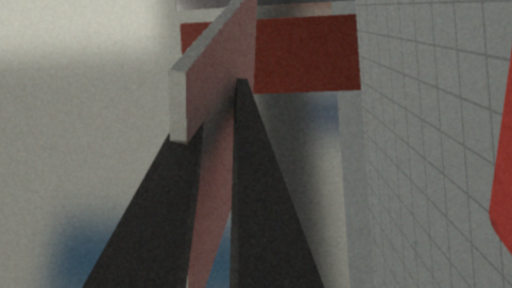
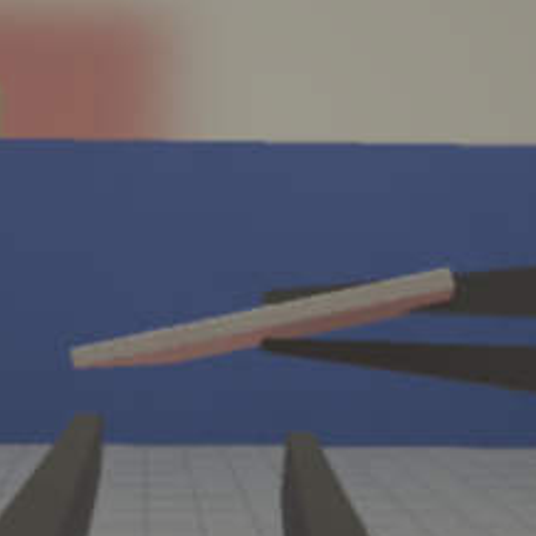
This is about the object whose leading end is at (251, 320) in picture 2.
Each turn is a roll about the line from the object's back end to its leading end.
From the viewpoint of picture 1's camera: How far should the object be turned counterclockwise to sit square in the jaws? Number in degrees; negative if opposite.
+13.5

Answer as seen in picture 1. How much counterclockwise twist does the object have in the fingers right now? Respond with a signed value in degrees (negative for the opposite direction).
-13.5

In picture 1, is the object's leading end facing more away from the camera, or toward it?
away
